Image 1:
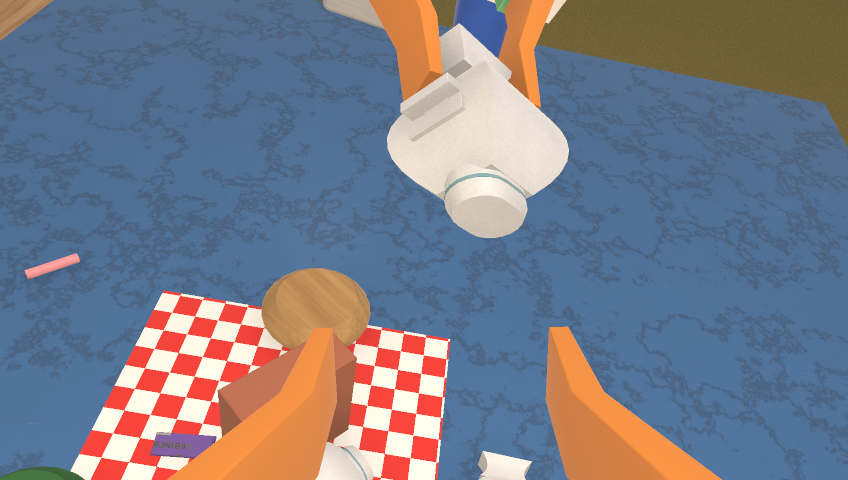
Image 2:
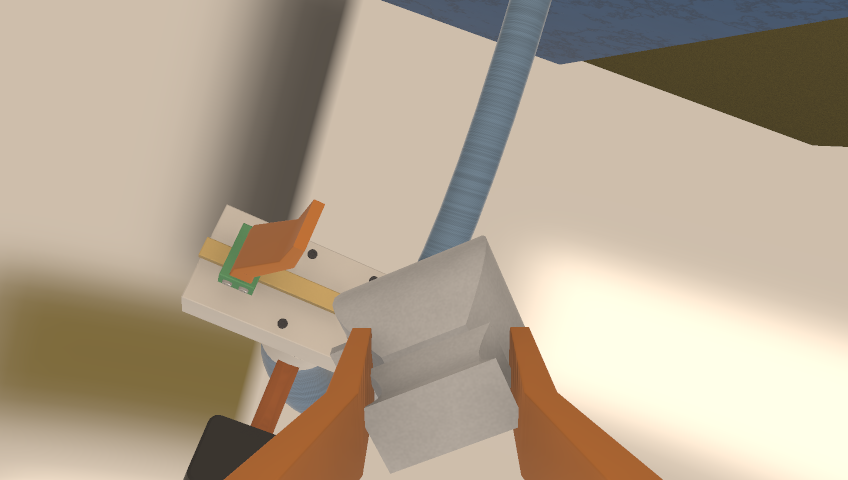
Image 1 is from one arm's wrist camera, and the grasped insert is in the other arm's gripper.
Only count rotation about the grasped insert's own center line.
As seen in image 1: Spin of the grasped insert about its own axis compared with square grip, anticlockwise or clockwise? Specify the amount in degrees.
clockwise, 23 degrees
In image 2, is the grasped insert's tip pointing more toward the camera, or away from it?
away
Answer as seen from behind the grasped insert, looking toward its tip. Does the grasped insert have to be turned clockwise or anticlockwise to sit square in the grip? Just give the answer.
clockwise
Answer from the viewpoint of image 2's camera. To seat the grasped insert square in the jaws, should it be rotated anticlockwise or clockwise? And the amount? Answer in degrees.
clockwise, 23 degrees
